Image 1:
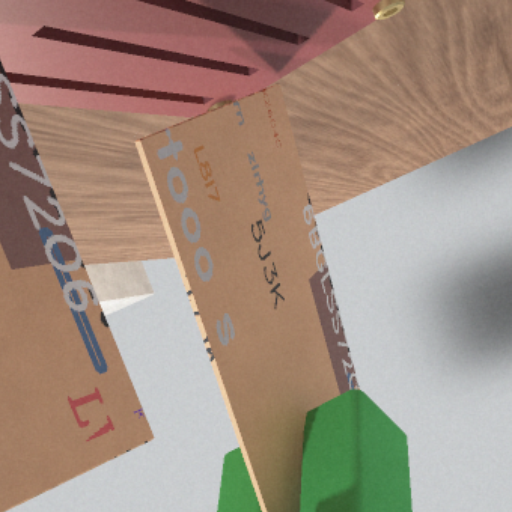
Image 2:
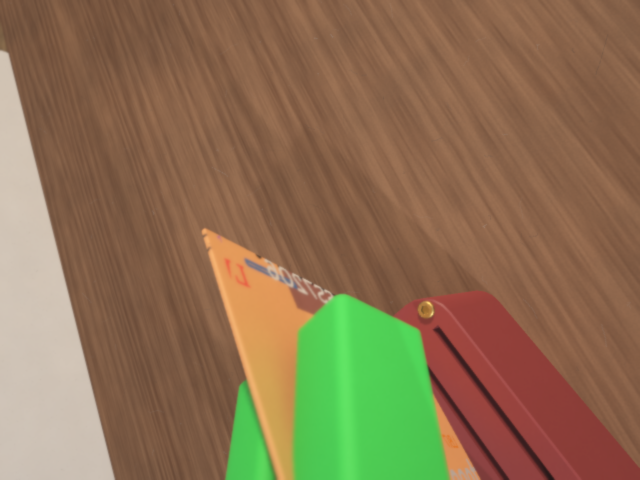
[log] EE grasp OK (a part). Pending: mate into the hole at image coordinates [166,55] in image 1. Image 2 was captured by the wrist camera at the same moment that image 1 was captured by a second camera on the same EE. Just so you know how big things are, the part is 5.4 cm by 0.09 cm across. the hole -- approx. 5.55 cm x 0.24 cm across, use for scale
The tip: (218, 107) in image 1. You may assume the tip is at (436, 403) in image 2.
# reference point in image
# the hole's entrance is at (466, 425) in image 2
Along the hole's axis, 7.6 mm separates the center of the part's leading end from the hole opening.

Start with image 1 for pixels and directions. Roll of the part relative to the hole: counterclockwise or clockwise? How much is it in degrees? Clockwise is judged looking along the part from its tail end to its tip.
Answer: clockwise, 2°

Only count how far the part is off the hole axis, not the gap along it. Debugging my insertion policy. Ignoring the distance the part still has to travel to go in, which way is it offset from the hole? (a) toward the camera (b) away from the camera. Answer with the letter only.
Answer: b

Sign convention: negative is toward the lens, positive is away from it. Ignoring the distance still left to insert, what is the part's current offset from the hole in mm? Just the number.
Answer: 8

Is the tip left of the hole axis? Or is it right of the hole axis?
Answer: right

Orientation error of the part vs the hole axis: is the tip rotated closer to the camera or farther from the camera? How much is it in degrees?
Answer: closer, 17°

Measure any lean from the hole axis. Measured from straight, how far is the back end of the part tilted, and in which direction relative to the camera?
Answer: 17°, away from the camera
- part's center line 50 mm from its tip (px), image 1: (300, 382)
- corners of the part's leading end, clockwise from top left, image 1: (139, 138), (272, 85), (277, 84), (144, 137)
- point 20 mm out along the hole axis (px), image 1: (215, 183)
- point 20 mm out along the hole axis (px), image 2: (443, 447)
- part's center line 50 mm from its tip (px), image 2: (356, 385)
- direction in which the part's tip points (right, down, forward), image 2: [0.53, 0.35, 0.77]
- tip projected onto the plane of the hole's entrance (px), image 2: (445, 397)
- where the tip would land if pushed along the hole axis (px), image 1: (201, 61)

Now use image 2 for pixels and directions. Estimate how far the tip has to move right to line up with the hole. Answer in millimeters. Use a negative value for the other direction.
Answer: 6

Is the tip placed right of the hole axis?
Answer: no

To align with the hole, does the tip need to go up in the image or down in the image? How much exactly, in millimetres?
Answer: down, 7 mm

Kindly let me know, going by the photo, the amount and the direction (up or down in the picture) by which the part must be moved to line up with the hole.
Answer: Down, 7 mm
